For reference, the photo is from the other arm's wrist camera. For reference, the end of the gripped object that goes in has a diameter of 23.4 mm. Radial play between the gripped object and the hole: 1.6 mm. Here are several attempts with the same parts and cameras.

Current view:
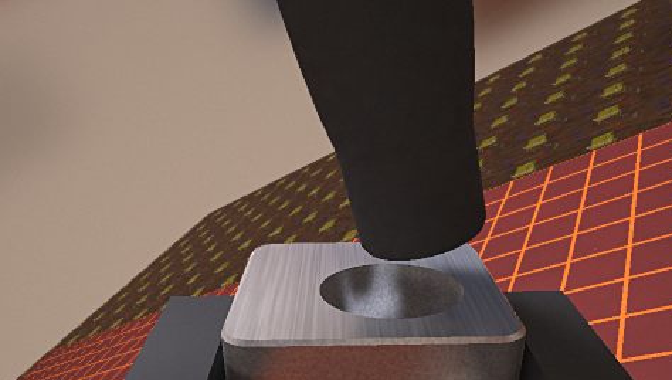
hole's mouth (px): (390, 288)
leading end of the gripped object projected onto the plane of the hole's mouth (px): (420, 279)

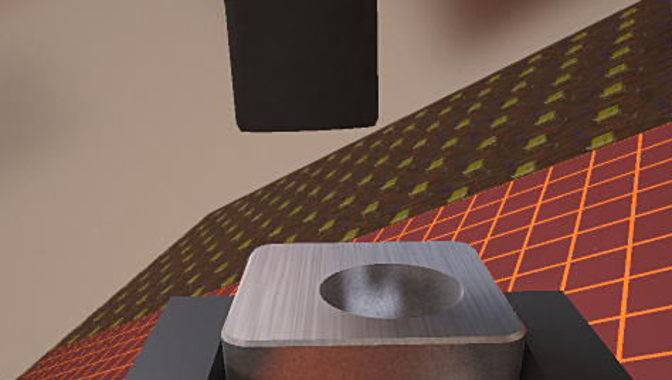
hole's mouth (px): (390, 288)
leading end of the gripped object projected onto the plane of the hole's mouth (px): (314, 287)

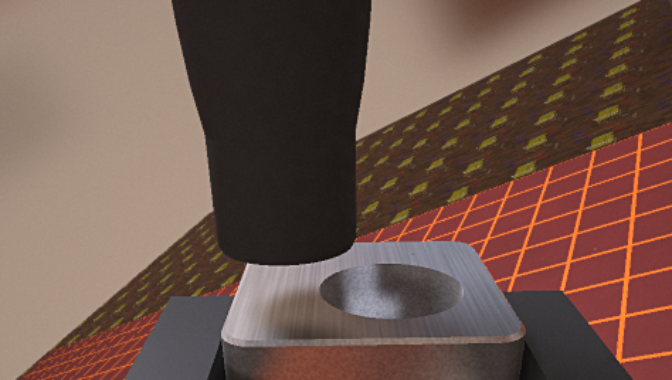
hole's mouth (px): (390, 288)
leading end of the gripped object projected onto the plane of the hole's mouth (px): (291, 301)

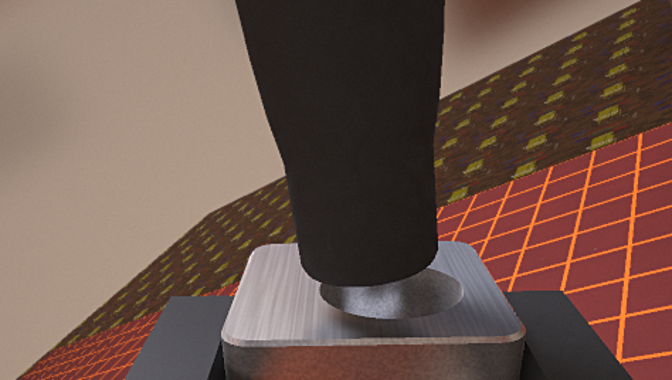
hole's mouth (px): (390, 288)
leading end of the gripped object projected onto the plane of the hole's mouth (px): (369, 301)

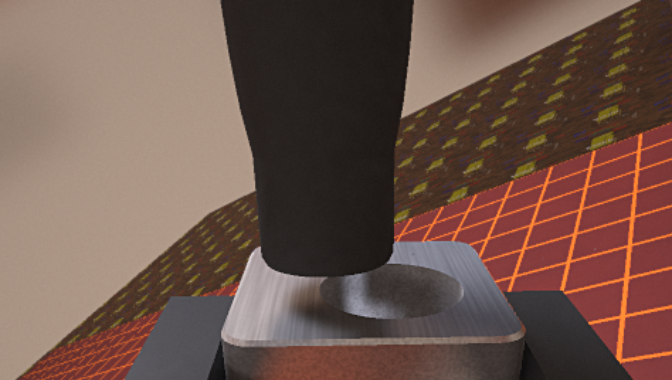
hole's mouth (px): (390, 288)
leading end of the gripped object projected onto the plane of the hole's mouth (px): (328, 292)

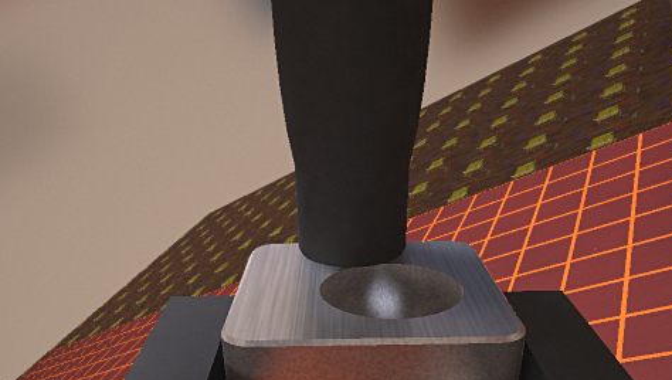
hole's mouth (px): (390, 288)
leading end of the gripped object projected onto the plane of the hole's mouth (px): (352, 250)

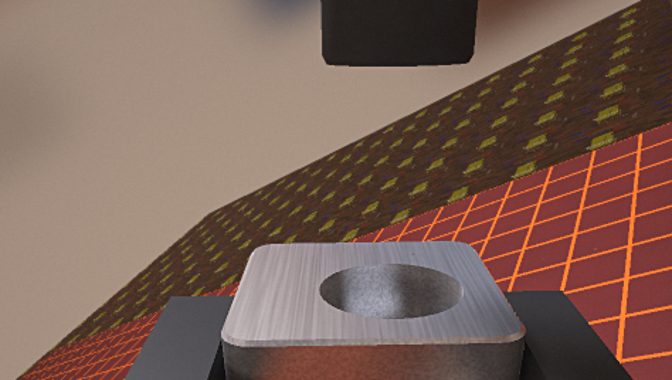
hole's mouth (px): (390, 288)
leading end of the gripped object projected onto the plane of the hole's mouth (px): (390, 288)

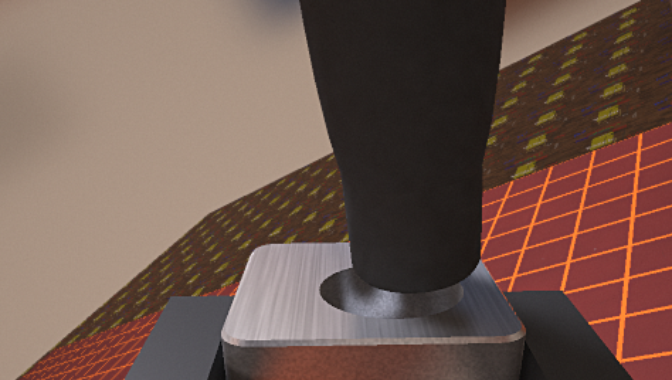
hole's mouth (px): (390, 288)
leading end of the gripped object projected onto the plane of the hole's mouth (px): (414, 285)
